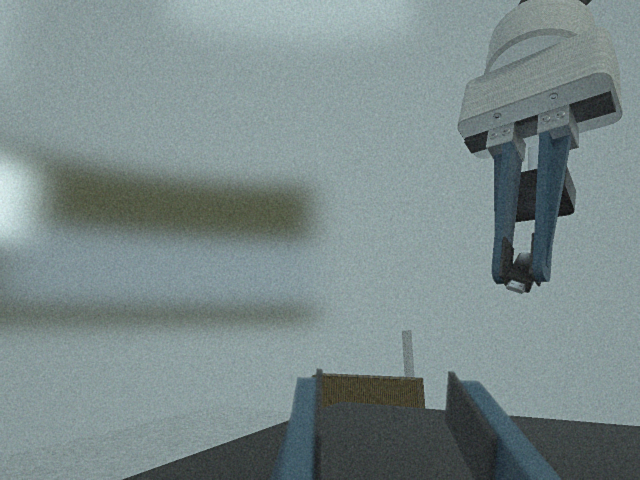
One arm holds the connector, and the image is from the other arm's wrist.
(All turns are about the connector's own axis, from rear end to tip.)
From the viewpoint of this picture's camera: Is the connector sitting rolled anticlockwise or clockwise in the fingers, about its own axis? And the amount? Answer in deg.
Clockwise, 25.6 deg
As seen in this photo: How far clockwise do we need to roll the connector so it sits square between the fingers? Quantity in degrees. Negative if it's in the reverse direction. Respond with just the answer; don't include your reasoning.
-25.6
